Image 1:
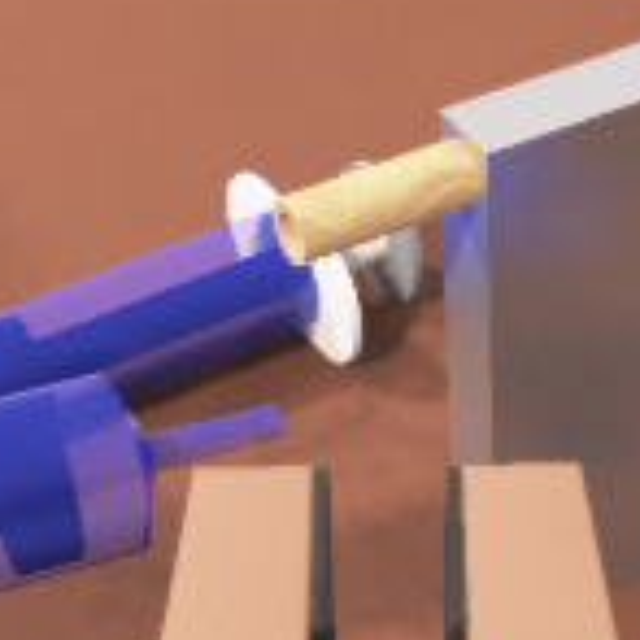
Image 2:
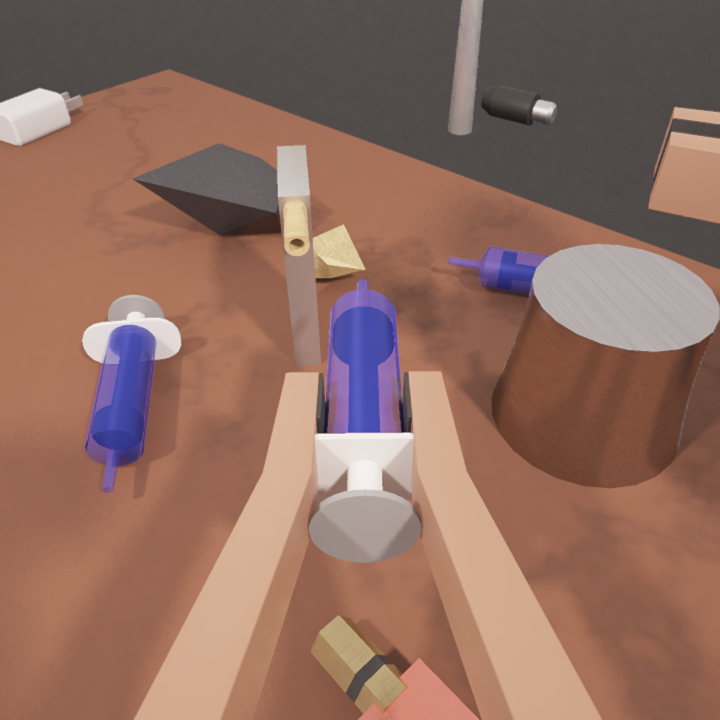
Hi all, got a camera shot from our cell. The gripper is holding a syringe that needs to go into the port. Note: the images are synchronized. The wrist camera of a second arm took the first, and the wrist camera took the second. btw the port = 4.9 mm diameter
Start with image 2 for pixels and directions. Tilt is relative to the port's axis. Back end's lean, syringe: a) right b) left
b
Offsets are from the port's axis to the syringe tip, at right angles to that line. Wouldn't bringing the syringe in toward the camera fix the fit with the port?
Yes
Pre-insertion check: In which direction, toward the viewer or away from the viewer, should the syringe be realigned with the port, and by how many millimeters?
Toward the viewer, 8.7 mm
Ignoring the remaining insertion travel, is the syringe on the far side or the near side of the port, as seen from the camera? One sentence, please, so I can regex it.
It is on the far side.
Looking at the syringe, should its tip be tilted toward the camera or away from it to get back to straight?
toward
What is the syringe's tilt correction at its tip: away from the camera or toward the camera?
The tip needs 3° toward the camera.
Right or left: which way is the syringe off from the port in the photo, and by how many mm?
Right, 18.3 mm
